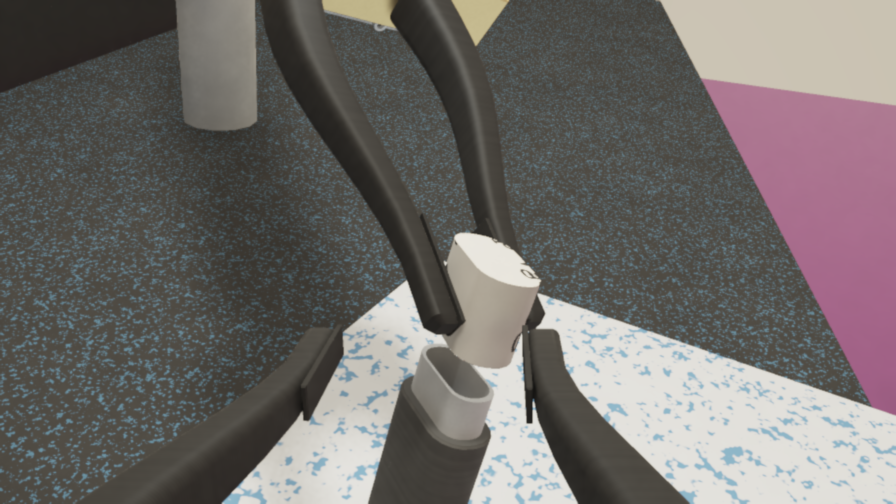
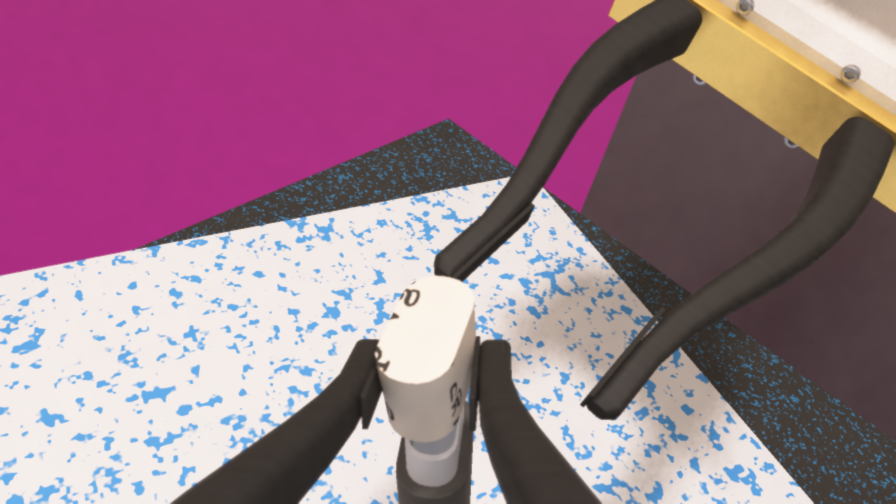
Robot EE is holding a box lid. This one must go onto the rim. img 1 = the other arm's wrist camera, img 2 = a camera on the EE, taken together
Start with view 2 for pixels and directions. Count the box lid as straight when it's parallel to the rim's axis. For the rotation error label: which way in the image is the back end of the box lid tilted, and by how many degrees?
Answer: Left, 4°

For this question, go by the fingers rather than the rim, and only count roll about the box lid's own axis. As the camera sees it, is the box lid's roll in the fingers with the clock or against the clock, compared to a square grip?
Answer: with the clock

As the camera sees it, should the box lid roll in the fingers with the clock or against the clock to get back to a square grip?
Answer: against the clock

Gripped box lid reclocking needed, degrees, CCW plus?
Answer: +14°

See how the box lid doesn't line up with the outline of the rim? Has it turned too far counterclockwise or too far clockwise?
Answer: clockwise

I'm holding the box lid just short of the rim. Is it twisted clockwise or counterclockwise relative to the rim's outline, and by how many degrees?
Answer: Clockwise, 10 degrees.

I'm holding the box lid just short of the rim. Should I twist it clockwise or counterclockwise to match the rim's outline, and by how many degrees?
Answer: Counterclockwise, 10 degrees.
